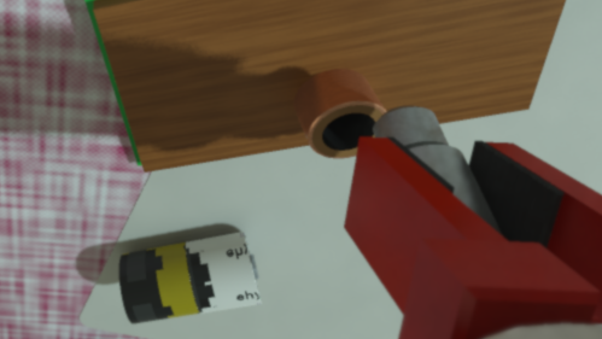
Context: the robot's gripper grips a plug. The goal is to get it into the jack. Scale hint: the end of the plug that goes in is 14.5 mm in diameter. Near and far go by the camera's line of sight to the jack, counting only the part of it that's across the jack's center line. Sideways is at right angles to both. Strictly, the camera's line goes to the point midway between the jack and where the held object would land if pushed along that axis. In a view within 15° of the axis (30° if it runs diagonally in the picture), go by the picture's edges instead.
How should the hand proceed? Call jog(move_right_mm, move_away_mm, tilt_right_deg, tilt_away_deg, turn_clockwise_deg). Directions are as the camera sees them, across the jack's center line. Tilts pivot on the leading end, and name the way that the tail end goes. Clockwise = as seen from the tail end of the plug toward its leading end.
jog(-13.2, 7.7, 8, -8, 0)
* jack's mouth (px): [348, 132]
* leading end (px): [400, 117]
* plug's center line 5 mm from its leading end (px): [407, 133]
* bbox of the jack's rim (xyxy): [322, 112, 376, 150]
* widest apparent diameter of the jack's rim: 56 px
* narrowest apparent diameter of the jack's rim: 35 px
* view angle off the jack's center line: 49°
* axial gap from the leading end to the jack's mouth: 9.0 mm
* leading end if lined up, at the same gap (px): [361, 155]
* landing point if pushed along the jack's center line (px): [385, 94]
